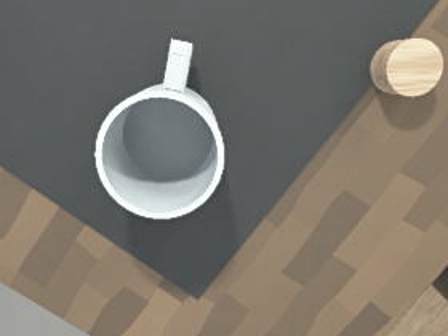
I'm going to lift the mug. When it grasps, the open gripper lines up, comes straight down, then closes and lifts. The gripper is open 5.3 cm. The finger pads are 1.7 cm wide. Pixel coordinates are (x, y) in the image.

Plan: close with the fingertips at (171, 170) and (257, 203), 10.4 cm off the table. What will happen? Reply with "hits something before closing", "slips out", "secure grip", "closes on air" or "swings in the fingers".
closes on air
